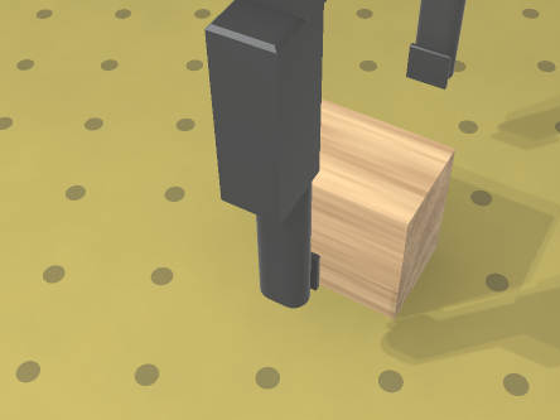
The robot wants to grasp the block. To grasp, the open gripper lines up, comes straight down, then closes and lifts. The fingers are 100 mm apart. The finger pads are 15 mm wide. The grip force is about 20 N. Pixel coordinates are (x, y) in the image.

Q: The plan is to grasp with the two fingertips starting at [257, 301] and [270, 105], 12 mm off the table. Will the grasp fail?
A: Yes.
